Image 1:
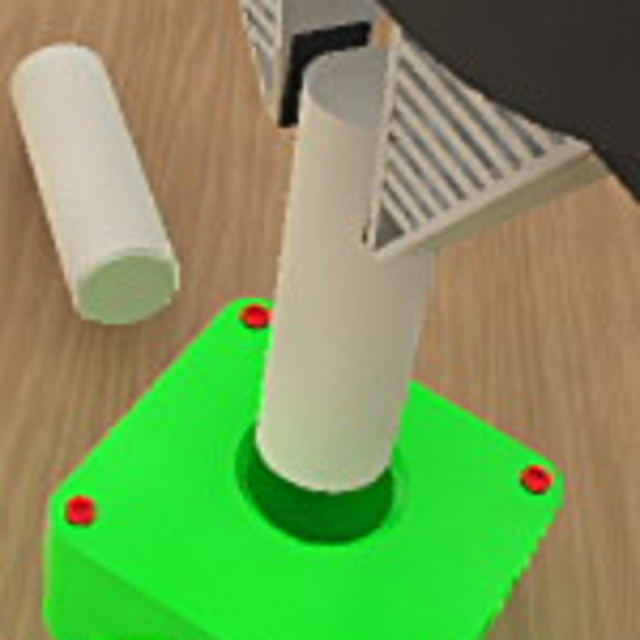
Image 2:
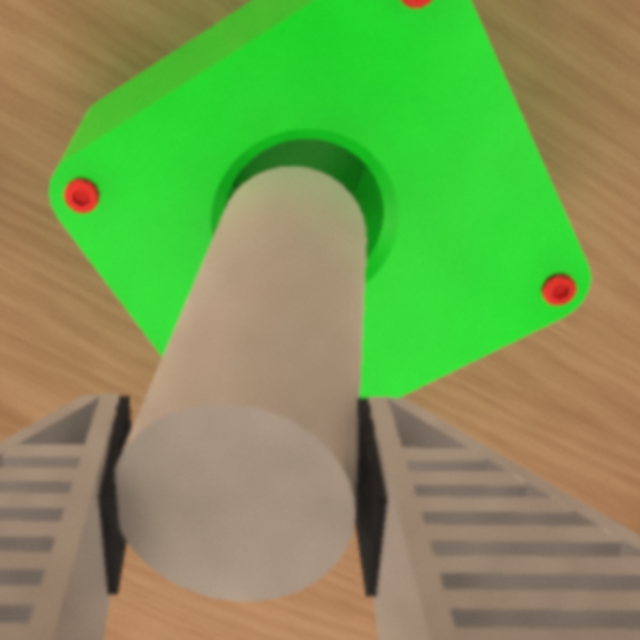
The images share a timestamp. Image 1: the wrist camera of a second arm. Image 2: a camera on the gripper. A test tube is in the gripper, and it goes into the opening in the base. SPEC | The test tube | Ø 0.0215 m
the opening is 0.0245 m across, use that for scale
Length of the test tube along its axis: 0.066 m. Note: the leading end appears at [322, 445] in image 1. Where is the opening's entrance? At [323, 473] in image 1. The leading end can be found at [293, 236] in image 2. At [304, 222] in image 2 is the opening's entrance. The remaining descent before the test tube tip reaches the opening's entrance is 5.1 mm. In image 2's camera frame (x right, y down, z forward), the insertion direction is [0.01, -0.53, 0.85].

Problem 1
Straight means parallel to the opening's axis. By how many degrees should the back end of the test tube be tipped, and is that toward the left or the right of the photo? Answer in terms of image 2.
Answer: 7°, toward the right.
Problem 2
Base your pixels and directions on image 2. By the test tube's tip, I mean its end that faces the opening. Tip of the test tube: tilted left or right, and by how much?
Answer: Right by 7°
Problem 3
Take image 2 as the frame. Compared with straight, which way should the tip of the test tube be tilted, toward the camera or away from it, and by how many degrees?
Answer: Toward the camera, 2°
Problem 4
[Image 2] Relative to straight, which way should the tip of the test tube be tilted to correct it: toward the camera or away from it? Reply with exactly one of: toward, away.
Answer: toward
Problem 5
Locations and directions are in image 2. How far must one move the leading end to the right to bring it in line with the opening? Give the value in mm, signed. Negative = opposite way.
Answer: 2
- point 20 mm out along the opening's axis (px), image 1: [346, 394]
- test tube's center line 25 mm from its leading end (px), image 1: [345, 326]
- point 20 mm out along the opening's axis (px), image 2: [312, 279]
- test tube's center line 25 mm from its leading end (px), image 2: [276, 309]
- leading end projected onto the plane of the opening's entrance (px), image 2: [291, 223]
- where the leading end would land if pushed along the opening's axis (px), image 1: [317, 464]
